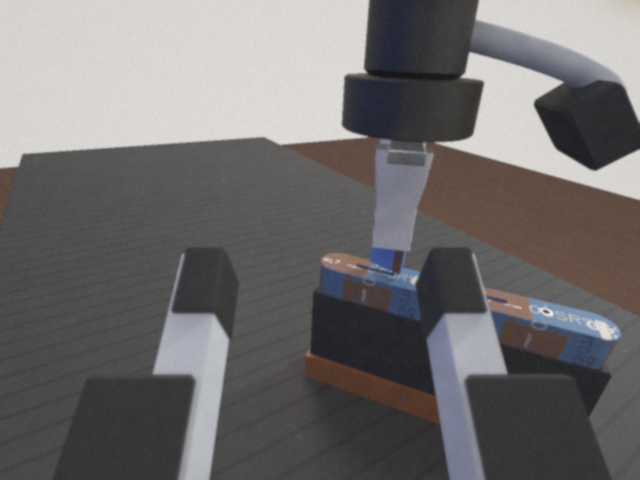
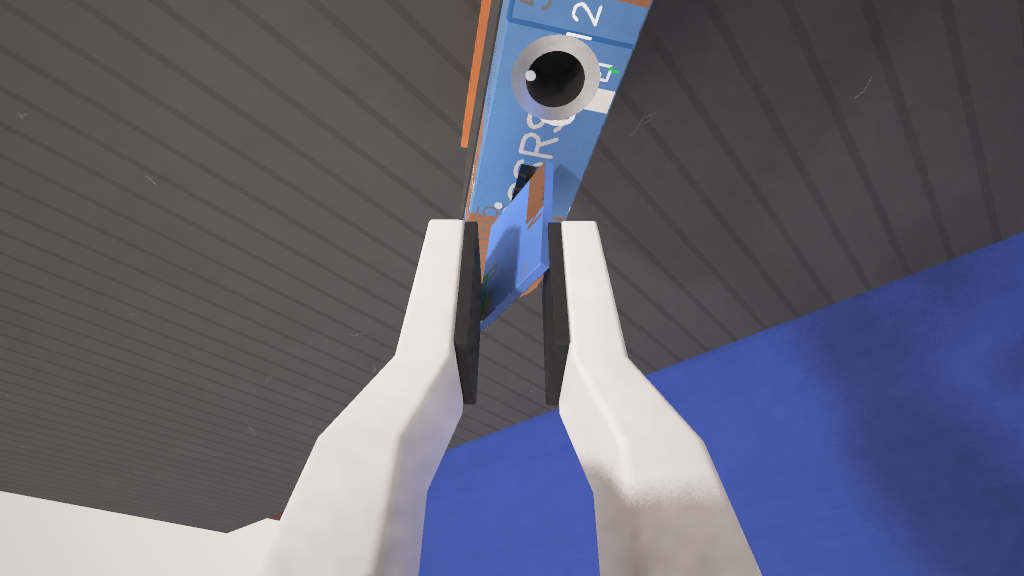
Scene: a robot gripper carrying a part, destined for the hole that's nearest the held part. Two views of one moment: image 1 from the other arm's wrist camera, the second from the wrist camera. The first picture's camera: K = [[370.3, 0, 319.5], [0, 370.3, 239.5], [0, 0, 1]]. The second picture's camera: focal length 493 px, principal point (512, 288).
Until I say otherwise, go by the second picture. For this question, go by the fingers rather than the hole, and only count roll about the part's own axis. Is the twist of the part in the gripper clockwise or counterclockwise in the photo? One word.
clockwise

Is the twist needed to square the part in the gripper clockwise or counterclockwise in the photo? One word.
counterclockwise

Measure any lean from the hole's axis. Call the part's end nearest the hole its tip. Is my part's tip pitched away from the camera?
Yes.

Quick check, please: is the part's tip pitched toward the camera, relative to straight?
No

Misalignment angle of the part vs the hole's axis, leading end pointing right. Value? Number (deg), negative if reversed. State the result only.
4

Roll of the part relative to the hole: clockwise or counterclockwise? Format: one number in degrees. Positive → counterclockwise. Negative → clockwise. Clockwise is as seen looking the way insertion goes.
-20

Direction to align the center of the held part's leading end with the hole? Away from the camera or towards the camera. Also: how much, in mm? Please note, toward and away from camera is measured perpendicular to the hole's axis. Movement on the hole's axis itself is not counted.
6.0 mm away

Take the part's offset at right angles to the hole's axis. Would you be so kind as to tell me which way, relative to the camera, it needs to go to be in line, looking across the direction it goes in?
Away from the camera
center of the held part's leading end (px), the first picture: (384, 267)
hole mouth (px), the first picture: (375, 269)
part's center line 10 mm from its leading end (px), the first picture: (387, 253)
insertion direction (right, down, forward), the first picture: [-0.05, 0.89, 0.45]
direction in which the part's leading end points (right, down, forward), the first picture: [-0.10, 0.91, 0.39]
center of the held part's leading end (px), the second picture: (520, 197)
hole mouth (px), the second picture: (518, 208)
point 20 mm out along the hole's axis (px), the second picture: (518, 267)
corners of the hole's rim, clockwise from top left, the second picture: (521, 163), (540, 167), (515, 245), (499, 243)
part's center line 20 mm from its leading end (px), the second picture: (514, 256)
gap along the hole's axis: 3.0 mm
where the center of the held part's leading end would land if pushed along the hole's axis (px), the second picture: (520, 188)
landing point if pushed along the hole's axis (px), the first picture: (384, 271)

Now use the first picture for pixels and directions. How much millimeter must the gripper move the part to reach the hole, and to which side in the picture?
6.1 mm to the left

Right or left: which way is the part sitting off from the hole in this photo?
right
